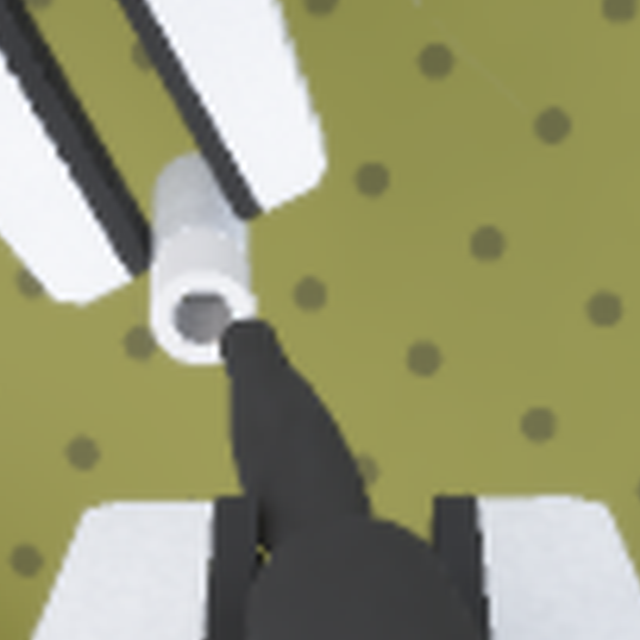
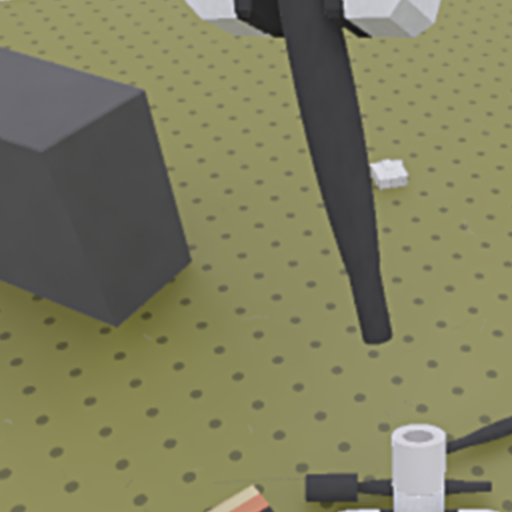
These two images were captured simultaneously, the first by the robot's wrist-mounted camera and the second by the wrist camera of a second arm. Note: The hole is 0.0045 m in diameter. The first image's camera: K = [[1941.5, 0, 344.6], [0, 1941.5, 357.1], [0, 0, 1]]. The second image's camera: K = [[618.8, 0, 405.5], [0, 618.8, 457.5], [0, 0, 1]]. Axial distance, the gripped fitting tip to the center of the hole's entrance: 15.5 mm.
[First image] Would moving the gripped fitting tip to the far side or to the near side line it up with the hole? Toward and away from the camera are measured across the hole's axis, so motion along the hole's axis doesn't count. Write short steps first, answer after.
The first image: tip at [248, 345], hole at [202, 318]
The second image: tip at [378, 338], hole at [418, 435]
Let g be the gap along the axis, d the offset away from the first image's camera, and s the offset to the right in the first image
s ≈ 3.1 mm
In the first image it looks 1.8 mm out along the axis: 0.44 g + 0.9 d - 0.02 s = 1.8
In the second image it looks 12.5 mm out along the axis: 0.91 g + 0.38 d + 0.18 s = 12.5
Solving: g = 15.4 mm, d = -5.5 mm
Answer: Far side
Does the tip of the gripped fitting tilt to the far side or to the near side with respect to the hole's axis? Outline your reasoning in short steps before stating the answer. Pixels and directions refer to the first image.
Tip at [248, 345]
30 mm back along its center line: [307, 501]
If it were straight, that would be at [267, 603]
The difference has a component of 92.8 px to the near side
At about 16.12 px/mm, that's 92.8 / 16.12 = 5.8 mm
Its tail end leans asin(5.8 / 30) = 11° that way, so its tip points to the far side
Answer: Far side
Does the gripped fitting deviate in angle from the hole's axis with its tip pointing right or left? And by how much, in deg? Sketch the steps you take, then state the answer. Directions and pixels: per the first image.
Tip at [248, 345]
30 mm back along its center line: [307, 501]
If it were straight, that would be at [267, 603]
The difference has a component of 44.3 px right
At about 19.18 px/mm, that's 44.3 / 19.18 = 2.3 mm
Its tail end leans asin(2.3 / 30) = 4° that way, so its tip points left
Answer: 4° left
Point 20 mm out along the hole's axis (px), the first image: [206, 453]
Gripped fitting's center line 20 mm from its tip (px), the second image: [343, 173]
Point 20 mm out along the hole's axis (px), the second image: [418, 296]
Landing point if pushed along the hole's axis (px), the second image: [381, 446]
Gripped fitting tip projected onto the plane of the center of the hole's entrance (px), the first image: [241, 249]
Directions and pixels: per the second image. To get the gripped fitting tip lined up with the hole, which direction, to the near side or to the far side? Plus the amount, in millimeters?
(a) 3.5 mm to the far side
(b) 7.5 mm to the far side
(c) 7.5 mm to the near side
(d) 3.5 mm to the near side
a
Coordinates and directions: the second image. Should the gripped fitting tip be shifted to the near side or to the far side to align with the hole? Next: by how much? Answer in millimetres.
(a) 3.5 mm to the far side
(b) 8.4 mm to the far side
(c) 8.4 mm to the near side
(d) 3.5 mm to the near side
a
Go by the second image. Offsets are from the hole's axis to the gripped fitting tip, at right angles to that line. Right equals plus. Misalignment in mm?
-5.3 mm
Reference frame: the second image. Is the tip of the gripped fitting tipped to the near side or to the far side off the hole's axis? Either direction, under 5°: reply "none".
Far side
